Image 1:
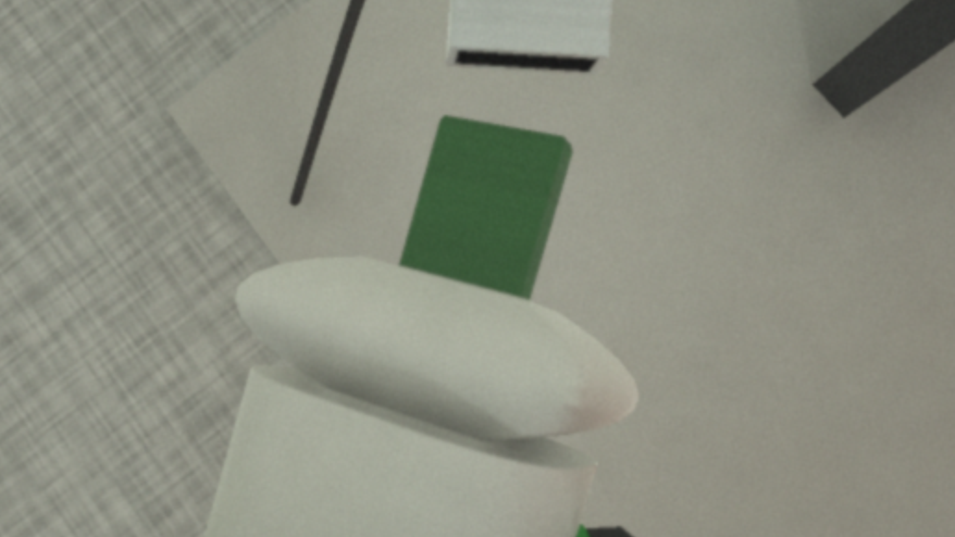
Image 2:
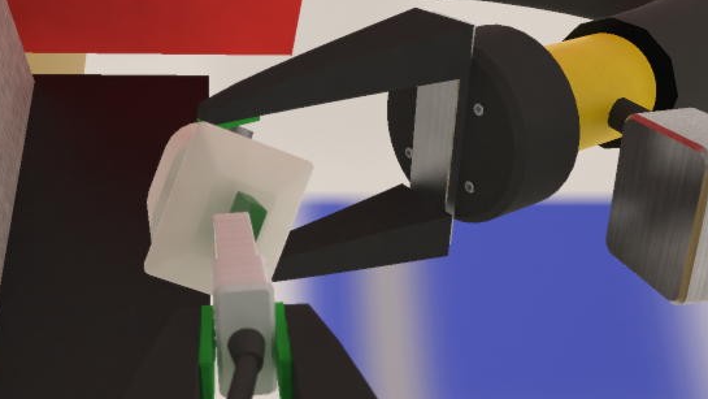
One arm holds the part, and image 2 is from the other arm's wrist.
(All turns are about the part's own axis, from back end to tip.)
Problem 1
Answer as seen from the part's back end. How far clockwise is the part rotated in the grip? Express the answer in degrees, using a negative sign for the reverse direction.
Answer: -27
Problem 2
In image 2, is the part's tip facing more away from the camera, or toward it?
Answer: Toward
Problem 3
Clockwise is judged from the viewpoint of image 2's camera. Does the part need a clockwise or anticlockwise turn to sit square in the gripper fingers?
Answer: Anticlockwise
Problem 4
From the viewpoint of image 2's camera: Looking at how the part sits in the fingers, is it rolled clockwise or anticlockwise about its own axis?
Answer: Clockwise
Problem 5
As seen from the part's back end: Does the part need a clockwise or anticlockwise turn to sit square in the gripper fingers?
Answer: Clockwise
